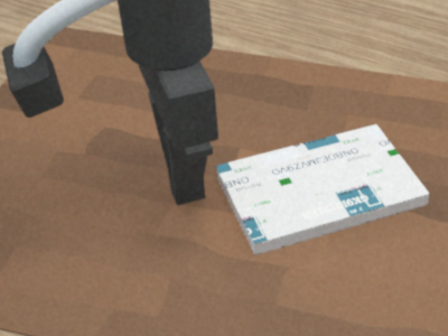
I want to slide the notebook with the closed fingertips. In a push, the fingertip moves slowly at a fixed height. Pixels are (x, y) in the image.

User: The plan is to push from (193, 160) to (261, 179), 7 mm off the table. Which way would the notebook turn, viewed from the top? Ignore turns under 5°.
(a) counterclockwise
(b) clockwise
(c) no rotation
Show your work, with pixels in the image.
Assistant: In the image, it goes mostly right.
The center of mass is at (320, 185).
The push's line passes below the center of mass.
Pushing right, below the center of mass, turns it counterclockwise.
Answer: a
